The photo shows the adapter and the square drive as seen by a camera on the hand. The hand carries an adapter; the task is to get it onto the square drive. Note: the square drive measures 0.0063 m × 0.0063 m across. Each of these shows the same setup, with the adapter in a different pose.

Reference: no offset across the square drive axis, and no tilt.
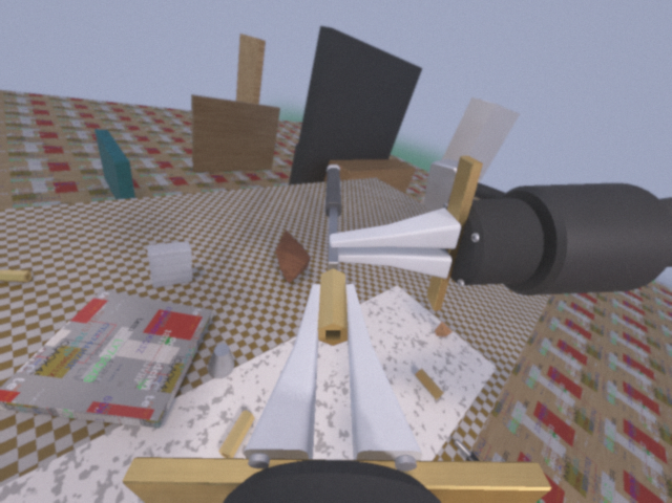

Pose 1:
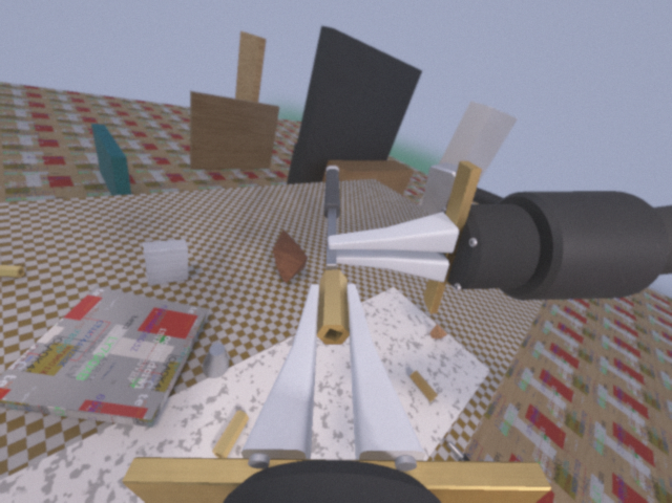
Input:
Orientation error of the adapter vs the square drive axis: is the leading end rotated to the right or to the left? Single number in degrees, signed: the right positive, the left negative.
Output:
0

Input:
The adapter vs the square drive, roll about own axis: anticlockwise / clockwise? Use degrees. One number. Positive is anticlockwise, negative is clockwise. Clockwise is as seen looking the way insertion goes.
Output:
-26
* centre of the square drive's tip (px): x=331, y=268

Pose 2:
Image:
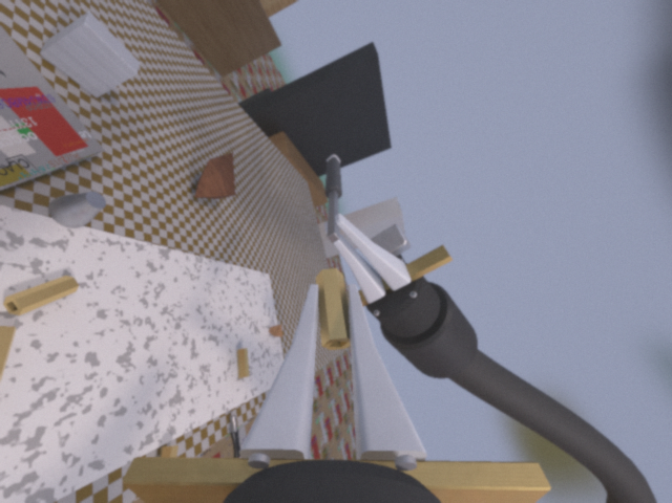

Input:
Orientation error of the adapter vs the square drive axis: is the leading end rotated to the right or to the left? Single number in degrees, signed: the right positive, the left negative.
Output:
-7

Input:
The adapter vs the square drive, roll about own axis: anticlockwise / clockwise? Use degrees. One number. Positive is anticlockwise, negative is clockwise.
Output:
24
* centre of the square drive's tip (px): x=333, y=238

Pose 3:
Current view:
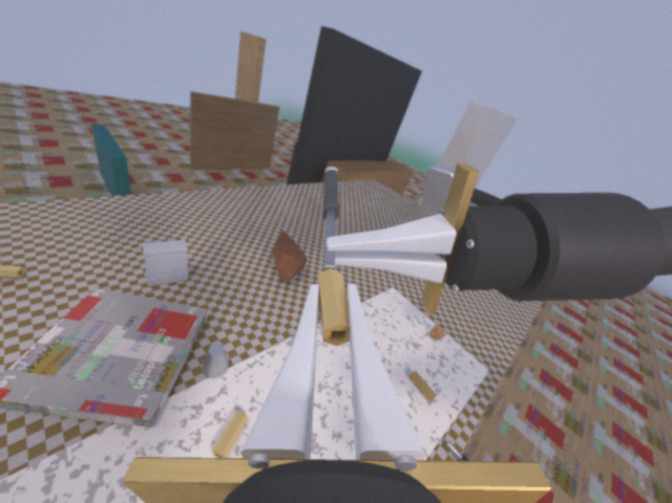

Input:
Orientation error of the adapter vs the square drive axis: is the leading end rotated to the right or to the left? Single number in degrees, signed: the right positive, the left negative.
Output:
-7

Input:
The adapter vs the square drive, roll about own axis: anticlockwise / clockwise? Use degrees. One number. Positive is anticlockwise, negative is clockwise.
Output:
-5
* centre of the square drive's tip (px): x=329, y=270

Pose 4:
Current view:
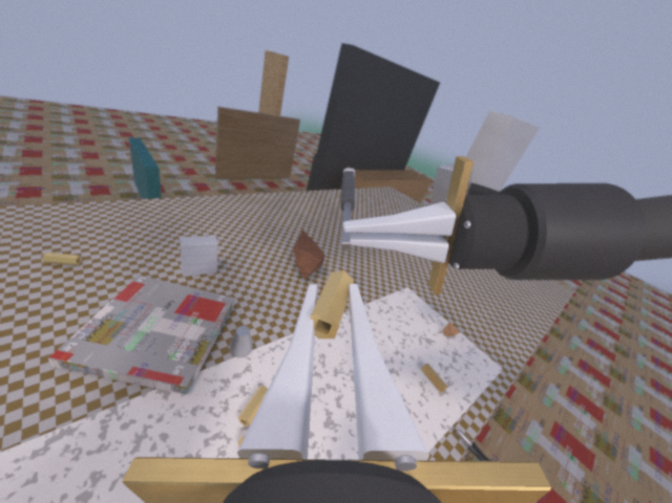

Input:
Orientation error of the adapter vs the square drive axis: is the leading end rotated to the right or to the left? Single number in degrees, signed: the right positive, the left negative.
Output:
10

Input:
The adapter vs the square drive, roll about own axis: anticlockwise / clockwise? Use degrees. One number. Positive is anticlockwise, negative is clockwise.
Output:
-15
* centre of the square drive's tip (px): x=345, y=246

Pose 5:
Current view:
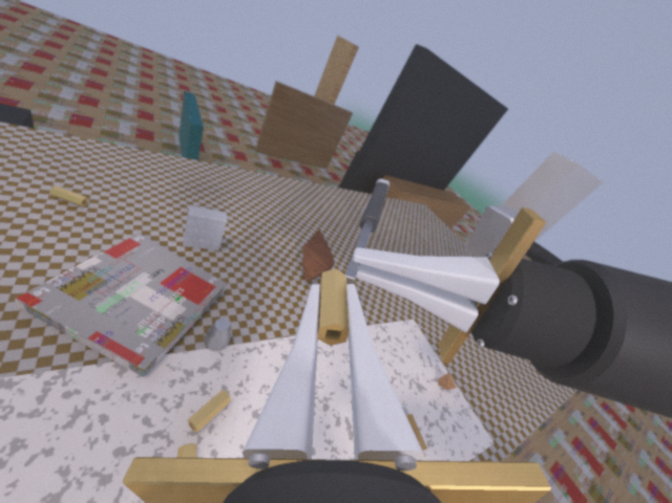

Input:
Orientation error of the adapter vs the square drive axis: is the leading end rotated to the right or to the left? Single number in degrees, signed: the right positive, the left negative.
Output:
-15

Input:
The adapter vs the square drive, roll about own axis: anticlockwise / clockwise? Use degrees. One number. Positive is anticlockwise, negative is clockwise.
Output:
1
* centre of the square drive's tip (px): x=348, y=281
